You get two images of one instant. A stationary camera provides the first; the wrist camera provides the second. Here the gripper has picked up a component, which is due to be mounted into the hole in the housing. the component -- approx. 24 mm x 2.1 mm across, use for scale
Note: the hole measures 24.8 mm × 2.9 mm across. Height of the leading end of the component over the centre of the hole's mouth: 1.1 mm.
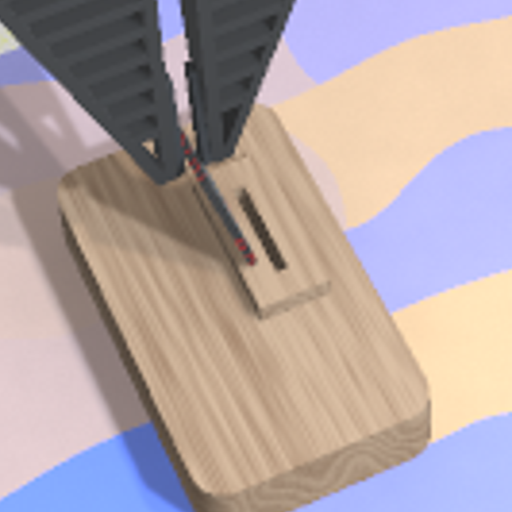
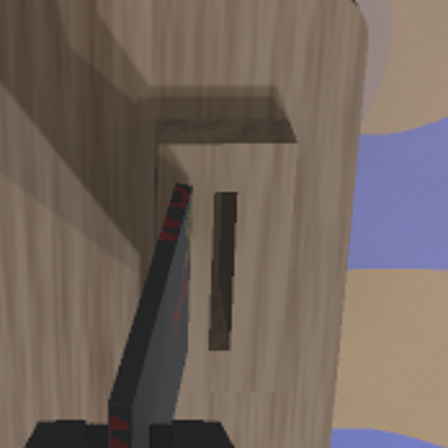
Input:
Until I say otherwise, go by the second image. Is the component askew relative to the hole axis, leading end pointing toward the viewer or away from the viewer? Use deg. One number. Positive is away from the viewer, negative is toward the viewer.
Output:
6
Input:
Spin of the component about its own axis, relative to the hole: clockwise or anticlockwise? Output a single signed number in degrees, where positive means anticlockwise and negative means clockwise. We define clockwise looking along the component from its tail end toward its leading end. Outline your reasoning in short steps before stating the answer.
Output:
Across its leading end, its midline runs from (173, 266) to (190, 269)
Matched to the hole, that would run from (173, 266) to (190, 269)
So it's rolled about 0°
Final answer: 0
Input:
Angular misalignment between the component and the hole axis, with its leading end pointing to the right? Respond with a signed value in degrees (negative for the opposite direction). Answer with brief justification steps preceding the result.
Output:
Leading end at (182, 268)
20 mm back along its center line: (147, 402)
If it were straight, that would be at (198, 418)
The difference has a component of 47.7 px to the left
At about 9.81 px/mm, that's 47.7 / 9.81 = 4.9 mm
Its tail end leans asin(4.9 / 20) = 14° that way, so its leading end points to the right
Final answer: 14
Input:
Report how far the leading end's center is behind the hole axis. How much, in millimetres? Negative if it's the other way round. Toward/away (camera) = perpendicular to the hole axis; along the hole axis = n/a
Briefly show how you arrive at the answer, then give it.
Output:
The second image: leading end at (182, 268), hole at (222, 274)
The first image: leading end at (234, 226), hole at (259, 228)
Let g be the gap along the axis, d the offset away from the second image's camera, and s the offset to the right in the second image
s ≈ -4.9 mm
In the second image it looks -1.3 mm out along the axis: 0.69 g + 0.72 d + 0.02 s = -1.3
In the first image it looks 0.9 mm out along the axis: 0.59 g - 0.72 d + 0.37 s = 0.9
Solving: g = 1.2 mm, d = -2.8 mm
Final answer: -2.8
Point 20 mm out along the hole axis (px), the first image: (254, 173)
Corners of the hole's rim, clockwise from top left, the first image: (232, 189), (243, 185), (288, 267), (276, 272)
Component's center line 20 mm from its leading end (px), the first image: (204, 178)
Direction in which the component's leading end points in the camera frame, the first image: [0.29, 0.65, 0.70]
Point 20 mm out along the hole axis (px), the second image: (247, 423)
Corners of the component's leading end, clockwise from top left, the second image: (175, 181), (192, 184), (187, 350), (171, 347)
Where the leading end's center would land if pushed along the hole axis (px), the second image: (181, 261)
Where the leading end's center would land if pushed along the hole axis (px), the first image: (234, 229)
